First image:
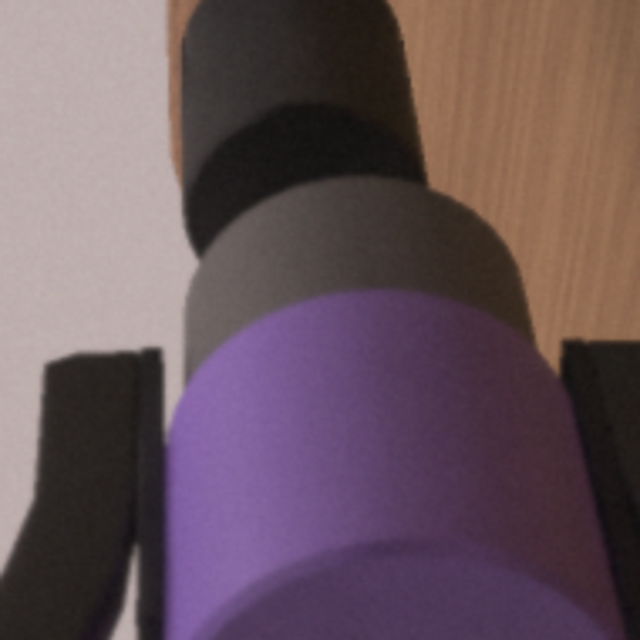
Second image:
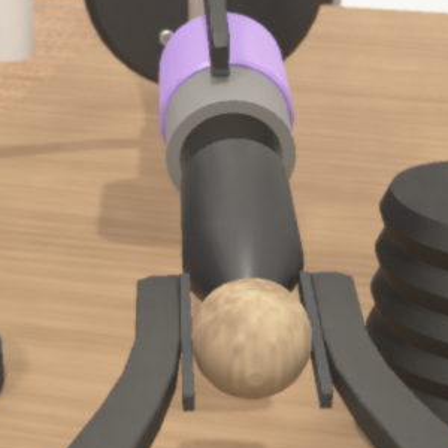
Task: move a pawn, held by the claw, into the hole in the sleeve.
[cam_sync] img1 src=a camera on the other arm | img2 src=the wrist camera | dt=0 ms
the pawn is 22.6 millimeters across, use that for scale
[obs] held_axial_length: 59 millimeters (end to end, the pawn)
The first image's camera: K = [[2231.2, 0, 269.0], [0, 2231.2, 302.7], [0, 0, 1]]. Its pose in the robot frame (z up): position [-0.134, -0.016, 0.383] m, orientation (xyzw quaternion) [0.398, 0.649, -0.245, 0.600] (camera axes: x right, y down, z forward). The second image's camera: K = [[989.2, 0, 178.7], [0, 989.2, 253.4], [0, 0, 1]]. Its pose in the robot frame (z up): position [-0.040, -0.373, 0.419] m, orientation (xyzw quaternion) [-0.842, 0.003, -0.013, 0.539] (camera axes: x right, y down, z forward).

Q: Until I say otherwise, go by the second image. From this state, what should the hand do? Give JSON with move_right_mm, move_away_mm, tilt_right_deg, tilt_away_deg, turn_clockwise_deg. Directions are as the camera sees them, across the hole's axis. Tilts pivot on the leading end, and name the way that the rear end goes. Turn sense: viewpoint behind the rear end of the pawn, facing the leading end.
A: {"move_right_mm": 0.0, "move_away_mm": 3.3, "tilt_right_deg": 0, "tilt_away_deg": 0, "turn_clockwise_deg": 0}
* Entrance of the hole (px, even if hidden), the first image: (355, 322)
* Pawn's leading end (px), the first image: (307, 212)
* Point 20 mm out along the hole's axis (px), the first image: (340, 193)
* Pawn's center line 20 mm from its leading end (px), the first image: (296, 99)
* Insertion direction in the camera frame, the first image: [0.04, 0.58, -0.81]
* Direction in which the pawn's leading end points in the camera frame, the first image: [0.04, 0.58, -0.81]
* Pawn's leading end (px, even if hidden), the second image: (234, 185)
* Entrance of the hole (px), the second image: (231, 159)
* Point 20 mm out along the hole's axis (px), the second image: (236, 207)
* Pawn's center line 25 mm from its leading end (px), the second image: (242, 254)
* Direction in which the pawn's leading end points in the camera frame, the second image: [-0.01, -0.58, 0.82]
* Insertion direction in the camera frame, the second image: [-0.02, -0.58, 0.81]
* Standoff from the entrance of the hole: 16.5 mm
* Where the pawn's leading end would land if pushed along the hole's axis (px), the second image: (229, 146)
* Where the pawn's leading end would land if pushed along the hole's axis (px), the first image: (316, 319)
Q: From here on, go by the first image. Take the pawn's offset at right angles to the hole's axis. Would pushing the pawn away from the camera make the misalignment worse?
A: No
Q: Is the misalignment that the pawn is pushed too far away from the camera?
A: No
